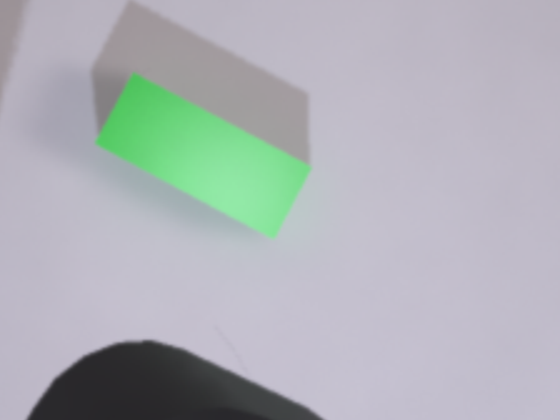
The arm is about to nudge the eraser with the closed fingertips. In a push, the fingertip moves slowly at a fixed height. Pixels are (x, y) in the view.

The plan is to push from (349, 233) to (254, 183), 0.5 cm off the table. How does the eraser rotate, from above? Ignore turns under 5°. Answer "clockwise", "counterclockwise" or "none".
none

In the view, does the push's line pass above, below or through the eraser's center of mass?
Through it

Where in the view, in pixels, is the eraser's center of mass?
(204, 156)

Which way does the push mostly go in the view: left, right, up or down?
left
